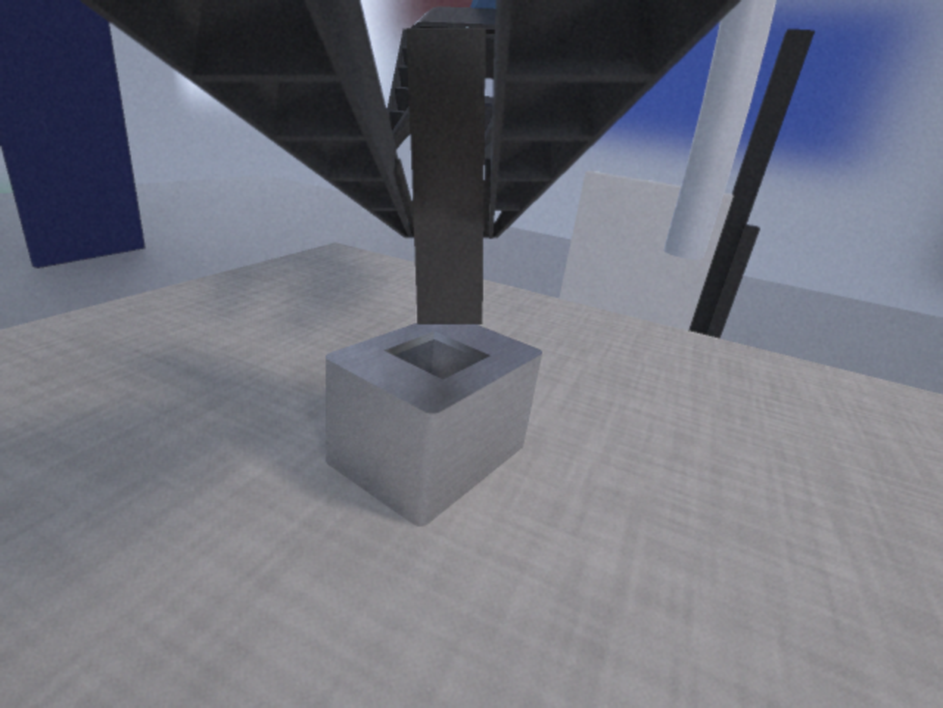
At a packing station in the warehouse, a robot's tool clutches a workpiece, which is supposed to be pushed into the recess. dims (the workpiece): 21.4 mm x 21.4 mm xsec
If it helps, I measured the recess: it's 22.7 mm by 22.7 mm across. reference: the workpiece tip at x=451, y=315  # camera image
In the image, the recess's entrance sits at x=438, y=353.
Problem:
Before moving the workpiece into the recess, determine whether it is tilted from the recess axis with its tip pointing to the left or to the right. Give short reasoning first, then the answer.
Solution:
Tip at x=451, y=315
50 mm back along its center line: x=449, y=160
If it were straight, that would be at x=468, y=162
The difference has a component of 19.2 px to the left
At about 3.26 px/mm, that's 19.2 / 3.26 = 5.9 mm
Its top leans asin(5.9 / 50) = 7° that way, so its tip points to the right
Answer: Right
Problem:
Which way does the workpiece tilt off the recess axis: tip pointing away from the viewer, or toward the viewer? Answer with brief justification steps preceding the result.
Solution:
If it were straight, the workpiece would be seen about 69° from end-on
It's seen about 73° from end-on
Its top leans 73 - 69 = 4° away from the viewer, so its tip points toward the viewer
Answer: Toward
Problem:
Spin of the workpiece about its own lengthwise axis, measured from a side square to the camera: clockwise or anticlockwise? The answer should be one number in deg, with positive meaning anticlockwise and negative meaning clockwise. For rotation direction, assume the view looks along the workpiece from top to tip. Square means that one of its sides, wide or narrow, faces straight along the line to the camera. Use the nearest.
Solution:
-3
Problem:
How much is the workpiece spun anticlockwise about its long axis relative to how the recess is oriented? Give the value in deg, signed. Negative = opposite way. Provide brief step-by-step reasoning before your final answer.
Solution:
Across its tip, its midline runs from x=421, y=314 to x=482, y=315
Matched to the recess, that would run from x=428, y=310 to x=476, y=320
So it's rolled about 36° anticlockwise
Answer: +36
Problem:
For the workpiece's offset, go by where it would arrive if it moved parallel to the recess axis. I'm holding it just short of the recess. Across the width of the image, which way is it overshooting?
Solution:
To the right.
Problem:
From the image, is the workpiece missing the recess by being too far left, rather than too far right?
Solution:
No
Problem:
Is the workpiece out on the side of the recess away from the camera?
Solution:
Yes
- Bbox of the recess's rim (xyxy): [391, 334, 483, 375]
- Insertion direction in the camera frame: [-0.12, 0.89, 0.43]
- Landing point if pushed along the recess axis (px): x=448, y=348
